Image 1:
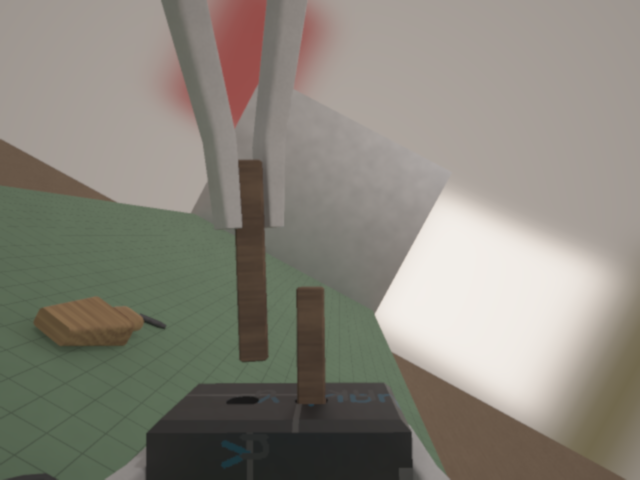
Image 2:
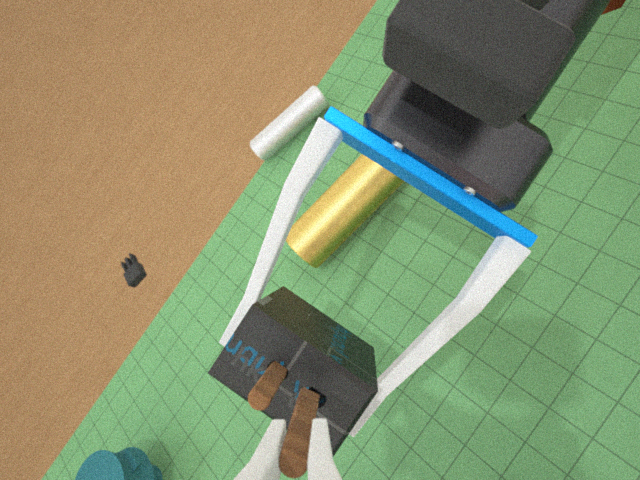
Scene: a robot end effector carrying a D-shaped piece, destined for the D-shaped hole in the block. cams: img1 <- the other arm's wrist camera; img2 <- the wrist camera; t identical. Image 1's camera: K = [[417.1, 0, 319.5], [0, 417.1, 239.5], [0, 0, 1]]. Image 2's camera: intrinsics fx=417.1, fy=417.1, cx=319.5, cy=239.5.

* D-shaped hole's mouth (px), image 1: (242, 400)
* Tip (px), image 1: (254, 359)
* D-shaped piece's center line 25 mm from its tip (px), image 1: (251, 268)
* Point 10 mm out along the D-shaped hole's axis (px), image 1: (242, 364)
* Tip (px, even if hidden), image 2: (309, 395)
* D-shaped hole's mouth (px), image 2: (315, 397)
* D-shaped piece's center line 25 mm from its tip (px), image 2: (303, 420)
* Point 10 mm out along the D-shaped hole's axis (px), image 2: (312, 407)
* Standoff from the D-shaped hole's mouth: 12.0 mm
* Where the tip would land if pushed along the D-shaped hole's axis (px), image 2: (312, 384)
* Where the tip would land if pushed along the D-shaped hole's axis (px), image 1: (254, 405)
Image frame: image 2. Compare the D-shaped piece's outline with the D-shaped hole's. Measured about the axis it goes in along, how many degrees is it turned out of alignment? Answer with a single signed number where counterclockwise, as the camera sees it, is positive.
+8 degrees
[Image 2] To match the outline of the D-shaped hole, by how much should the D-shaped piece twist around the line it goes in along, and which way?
Clockwise, 8°.
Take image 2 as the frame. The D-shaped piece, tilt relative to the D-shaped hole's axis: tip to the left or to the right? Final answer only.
Left
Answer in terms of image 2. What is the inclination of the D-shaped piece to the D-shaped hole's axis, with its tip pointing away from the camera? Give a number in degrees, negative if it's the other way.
+4
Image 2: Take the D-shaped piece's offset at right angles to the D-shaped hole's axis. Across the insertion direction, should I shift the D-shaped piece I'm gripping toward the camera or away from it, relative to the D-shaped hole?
I should shift it away from the camera.
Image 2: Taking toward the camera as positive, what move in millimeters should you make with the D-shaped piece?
-4.5 mm
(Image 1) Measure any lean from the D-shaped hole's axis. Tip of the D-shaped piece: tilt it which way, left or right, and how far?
2° to the left
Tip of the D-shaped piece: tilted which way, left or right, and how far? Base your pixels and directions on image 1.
2° to the right
